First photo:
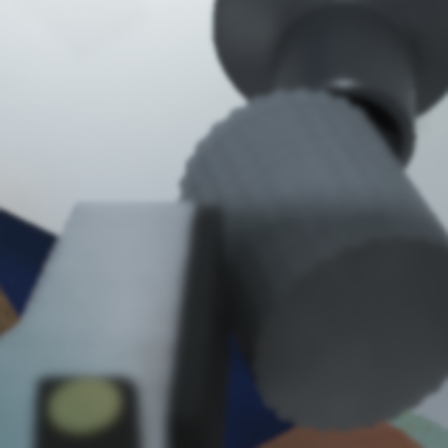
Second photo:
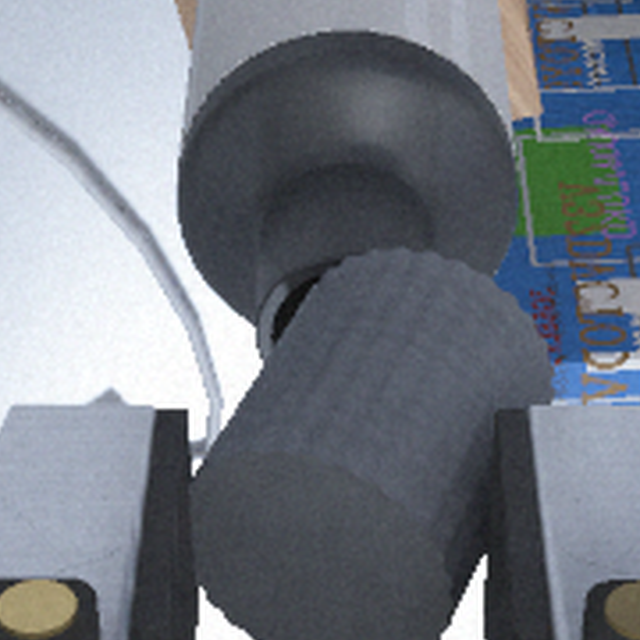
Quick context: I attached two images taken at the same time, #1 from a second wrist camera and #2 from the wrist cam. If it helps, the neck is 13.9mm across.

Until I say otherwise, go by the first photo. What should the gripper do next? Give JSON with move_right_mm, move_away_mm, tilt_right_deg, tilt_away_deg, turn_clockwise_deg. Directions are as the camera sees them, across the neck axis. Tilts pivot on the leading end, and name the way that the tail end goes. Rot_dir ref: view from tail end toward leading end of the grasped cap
{"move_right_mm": 5.7, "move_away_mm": -1.1, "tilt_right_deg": -20, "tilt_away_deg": 5, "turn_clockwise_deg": 0}
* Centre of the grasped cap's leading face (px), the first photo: [281, 181]
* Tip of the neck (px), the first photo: [343, 142]
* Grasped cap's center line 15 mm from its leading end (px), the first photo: [337, 278]
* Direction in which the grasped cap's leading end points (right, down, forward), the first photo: [-0.35, -0.48, 0.81]
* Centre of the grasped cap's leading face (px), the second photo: [425, 362]
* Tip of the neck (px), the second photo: [347, 336]
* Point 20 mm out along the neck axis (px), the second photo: [347, 502]
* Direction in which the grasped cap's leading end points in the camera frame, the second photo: [0.36, -0.68, 0.64]
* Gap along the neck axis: 4.7 mm
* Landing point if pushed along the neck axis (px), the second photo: [423, 326]
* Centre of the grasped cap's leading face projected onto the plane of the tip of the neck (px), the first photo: [282, 149]
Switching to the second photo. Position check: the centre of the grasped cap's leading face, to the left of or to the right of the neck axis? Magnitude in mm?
5.7 mm right
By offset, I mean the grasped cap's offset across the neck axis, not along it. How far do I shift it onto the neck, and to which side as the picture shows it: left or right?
5.7 mm to the left
